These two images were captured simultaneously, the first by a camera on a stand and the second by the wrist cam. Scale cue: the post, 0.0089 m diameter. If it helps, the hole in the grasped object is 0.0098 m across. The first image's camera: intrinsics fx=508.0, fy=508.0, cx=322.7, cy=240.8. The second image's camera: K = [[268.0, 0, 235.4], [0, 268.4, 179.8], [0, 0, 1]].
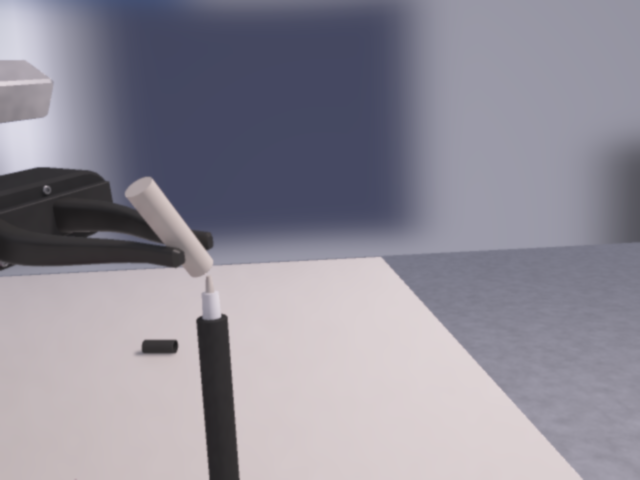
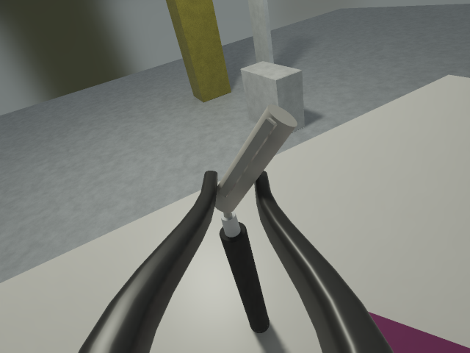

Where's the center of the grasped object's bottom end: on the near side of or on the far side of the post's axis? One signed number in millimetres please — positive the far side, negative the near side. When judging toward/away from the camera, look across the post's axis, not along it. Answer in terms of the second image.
-4

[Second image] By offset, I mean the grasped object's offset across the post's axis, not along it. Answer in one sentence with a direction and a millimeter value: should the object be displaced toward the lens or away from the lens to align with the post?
It should be displaced 4 mm away from the lens.

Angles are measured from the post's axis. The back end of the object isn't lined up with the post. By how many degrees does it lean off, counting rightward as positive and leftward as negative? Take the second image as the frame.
+36°

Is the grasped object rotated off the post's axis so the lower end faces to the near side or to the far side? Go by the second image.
Far side

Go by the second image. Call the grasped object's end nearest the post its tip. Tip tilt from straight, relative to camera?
15° away from the camera.
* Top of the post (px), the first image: [208, 275]
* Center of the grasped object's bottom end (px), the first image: [201, 267]
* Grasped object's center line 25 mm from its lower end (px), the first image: [173, 231]
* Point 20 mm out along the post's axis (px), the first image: [205, 235]
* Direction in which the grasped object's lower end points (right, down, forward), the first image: [0.37, 0.69, 0.62]
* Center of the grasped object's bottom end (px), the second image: [222, 202]
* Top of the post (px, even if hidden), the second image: [224, 203]
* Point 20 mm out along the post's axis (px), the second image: [215, 171]
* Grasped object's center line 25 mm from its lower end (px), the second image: [247, 166]
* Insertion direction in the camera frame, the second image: [0.19, 0.79, 0.59]
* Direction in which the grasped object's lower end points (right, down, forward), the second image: [-0.45, 0.67, 0.59]
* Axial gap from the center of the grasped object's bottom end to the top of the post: 4 mm
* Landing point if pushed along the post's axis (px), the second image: [224, 208]
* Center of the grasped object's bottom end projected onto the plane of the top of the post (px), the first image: [202, 275]

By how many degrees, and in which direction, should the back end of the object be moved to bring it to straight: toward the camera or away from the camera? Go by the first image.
29°, away from the camera

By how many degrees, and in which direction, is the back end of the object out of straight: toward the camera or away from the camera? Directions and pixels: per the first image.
29°, toward the camera
